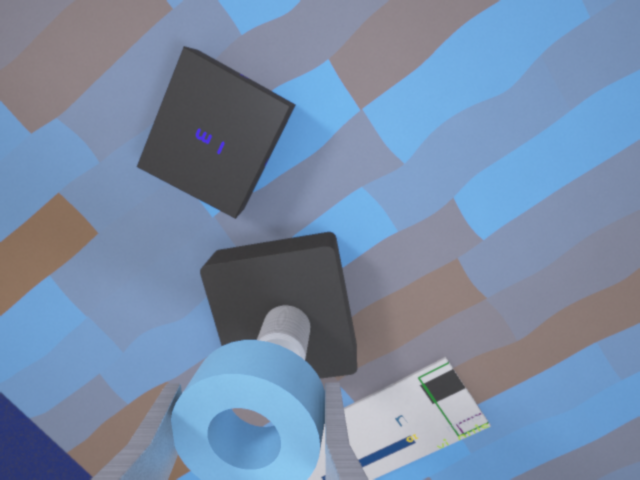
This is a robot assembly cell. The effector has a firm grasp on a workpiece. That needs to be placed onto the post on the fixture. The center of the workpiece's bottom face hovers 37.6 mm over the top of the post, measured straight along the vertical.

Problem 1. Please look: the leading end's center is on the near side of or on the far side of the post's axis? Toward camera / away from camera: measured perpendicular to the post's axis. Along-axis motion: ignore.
near side

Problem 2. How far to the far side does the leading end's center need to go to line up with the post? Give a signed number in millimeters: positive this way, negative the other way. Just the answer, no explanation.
7

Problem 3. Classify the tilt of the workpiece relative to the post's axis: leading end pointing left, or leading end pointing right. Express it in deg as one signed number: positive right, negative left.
4

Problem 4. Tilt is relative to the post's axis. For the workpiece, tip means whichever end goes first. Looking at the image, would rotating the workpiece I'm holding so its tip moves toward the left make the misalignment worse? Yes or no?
No

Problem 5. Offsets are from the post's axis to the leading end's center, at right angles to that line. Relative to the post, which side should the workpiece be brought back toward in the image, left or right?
Right

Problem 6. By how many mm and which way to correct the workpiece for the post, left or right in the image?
3 mm right
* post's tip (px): (278, 358)
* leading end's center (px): (259, 399)
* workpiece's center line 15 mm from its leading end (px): (248, 428)
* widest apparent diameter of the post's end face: 45 px
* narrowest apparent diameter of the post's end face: 38 px
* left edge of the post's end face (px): (256, 352)
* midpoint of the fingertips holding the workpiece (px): (254, 408)
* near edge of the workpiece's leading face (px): (275, 343)
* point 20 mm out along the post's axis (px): (270, 386)
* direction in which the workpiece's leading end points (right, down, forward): [0.13, -0.31, 0.94]
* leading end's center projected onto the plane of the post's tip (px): (275, 344)
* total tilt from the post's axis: 4 degrees
